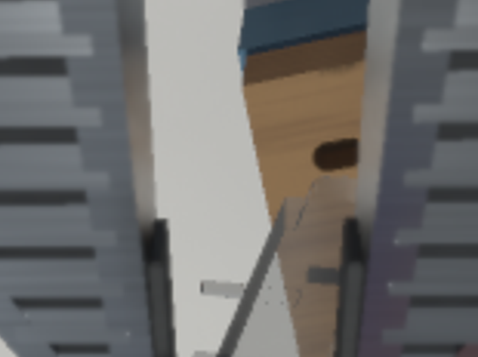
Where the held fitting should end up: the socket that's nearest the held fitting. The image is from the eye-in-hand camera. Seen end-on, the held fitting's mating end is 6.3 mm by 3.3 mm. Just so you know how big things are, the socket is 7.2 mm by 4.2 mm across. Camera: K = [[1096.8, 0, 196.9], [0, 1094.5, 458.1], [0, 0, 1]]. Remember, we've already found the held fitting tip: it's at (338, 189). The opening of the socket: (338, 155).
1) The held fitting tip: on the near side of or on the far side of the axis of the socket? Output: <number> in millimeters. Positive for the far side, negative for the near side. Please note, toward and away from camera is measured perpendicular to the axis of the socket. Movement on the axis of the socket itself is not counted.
-6.5
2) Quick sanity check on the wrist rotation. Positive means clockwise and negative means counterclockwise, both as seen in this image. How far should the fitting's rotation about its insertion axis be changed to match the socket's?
-12°
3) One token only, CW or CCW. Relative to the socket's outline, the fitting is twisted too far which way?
CW
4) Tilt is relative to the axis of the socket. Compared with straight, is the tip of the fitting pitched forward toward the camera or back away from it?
The tip is pitched forward toward the camera.
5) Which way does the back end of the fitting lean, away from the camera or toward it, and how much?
Away from the camera, 2 degrees.
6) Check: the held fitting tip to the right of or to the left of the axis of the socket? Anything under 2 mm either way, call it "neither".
neither
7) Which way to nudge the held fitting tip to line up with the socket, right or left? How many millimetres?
Right, 0.3 mm
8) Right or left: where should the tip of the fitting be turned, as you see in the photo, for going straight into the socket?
left
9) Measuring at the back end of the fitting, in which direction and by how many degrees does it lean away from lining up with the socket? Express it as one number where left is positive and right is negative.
+11°
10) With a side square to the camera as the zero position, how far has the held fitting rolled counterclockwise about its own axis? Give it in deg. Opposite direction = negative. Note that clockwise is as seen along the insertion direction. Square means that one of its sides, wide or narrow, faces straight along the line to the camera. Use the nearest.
15
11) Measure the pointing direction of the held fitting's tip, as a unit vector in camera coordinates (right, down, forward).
[0.26, -0.63, 0.73]
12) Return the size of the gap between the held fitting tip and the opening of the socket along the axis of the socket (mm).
27.0 mm
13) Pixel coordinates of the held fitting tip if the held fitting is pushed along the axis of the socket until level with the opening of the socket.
(333, 109)
